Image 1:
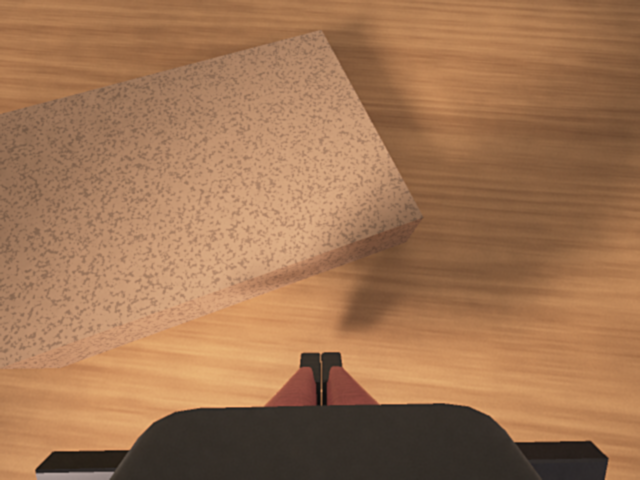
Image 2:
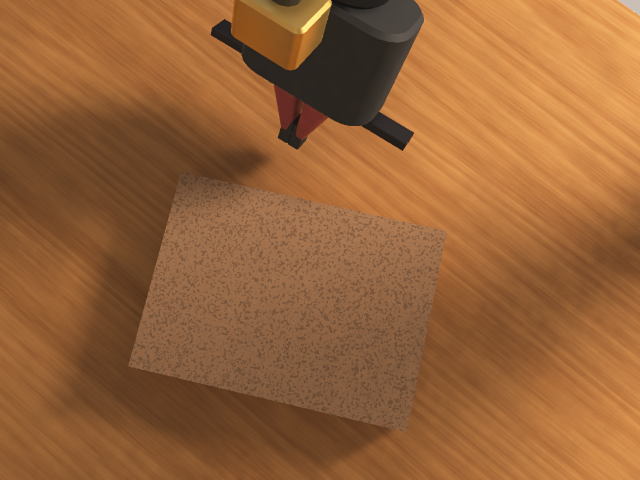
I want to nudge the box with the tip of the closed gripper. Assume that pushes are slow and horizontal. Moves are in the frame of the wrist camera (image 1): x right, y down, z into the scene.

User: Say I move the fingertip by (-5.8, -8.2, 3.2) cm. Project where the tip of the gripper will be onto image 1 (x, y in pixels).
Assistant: (201, 172)

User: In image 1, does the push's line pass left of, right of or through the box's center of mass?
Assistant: Through it

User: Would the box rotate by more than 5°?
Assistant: No

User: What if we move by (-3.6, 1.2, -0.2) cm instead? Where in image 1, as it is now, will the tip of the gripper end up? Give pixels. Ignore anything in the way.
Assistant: (225, 401)

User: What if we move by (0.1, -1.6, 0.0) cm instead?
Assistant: (324, 324)
